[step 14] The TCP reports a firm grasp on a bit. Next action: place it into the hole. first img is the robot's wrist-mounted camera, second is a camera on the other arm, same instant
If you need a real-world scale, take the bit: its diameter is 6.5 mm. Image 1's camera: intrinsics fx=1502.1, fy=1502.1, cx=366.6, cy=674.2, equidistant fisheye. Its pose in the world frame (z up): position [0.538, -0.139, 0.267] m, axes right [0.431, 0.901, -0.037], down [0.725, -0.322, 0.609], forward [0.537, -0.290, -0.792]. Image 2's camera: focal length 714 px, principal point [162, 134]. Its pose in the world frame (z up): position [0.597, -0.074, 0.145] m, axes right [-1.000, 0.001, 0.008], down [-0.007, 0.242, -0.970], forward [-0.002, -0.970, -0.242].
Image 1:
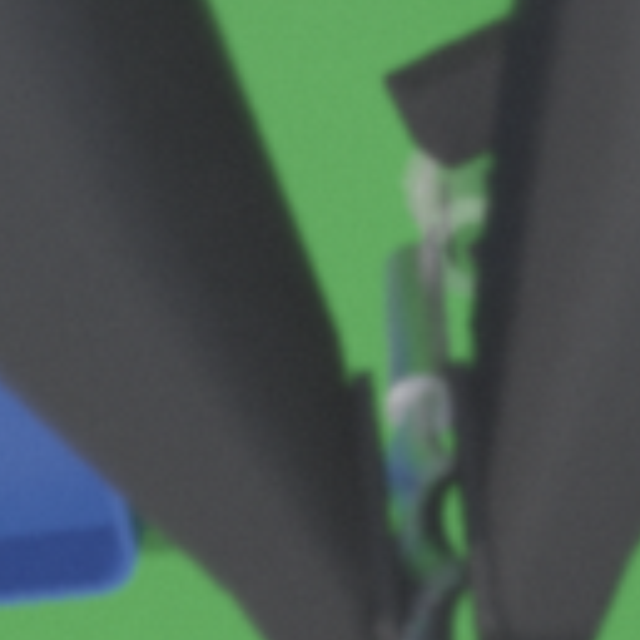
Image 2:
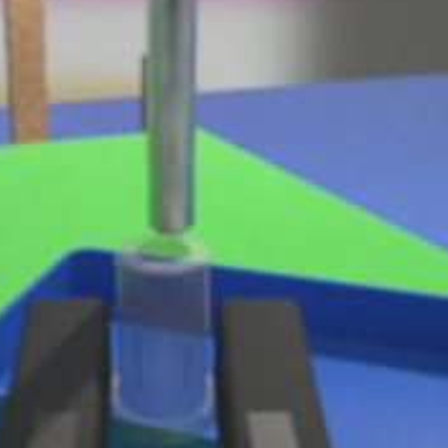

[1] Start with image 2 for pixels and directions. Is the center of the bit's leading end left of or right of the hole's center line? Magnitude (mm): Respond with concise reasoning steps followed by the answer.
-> Leading end at [170, 227], hole at [162, 250]
Gap along the axis ≈ 0.2 mm
Pushed straight in, it lands at [170, 228]
Its miss has a component of 7.9 px right
Scale that way ≈ 7.45 px/mm
Offset = 7.9 / 7.45 = 1.1 mm
So: Right, 1.1 mm
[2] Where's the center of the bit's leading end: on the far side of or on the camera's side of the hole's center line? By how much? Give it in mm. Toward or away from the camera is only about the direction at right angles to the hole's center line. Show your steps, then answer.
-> Image 2: leading end at [170, 227], hole at [162, 250]
Image 1: leading end at [413, 266], hole at [476, 249]
Let g be the gap along the axis, d the offset away from image 2's camera, and s the offset to the right in image 2
s ≈ 1.1 mm
In image 2 it looks 3.2 mm out along the axis: 0.91 g + 0.43 d = 3.2
In image 1 it looks -7.3 mm across the axis (right is positive): -0.97 d - 0.25 s = -7.3
Solving: g = 0.1 mm, d = 7.2 mm
So: Far side, 7.2 mm
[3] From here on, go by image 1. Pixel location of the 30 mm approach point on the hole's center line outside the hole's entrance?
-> [495, 362]
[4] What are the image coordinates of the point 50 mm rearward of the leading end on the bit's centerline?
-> [427, 487]
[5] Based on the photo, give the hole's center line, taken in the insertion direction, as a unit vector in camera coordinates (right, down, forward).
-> [0.00, -0.60, 0.80]
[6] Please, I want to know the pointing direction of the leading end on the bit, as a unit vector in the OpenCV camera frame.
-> [0.00, -0.60, 0.80]
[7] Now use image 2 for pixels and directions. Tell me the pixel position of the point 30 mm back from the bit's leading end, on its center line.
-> [171, 10]
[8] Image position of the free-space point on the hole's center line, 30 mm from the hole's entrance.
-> [162, 18]
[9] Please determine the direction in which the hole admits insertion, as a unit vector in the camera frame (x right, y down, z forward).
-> [0.00, 0.96, 0.27]
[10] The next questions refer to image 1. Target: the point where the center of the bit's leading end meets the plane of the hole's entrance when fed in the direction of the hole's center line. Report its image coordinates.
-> [413, 266]
